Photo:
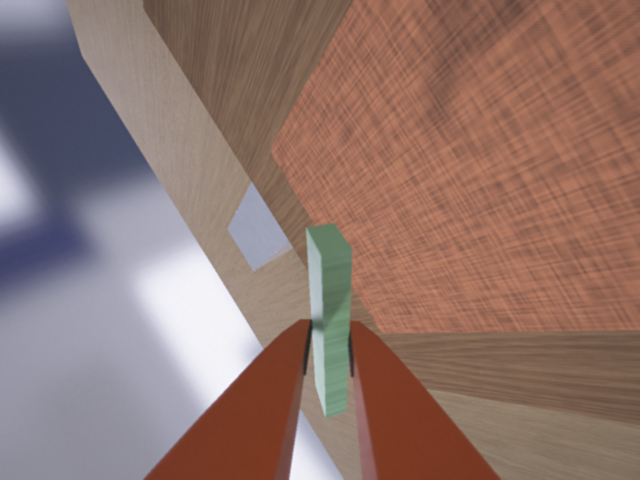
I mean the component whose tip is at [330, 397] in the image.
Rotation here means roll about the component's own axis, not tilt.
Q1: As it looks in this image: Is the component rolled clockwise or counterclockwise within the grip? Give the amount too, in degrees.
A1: counterclockwise, 19 degrees

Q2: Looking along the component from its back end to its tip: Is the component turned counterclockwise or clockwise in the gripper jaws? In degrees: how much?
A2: counterclockwise, 19 degrees

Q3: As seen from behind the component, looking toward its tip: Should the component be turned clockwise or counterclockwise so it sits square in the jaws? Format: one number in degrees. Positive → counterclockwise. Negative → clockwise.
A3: -19
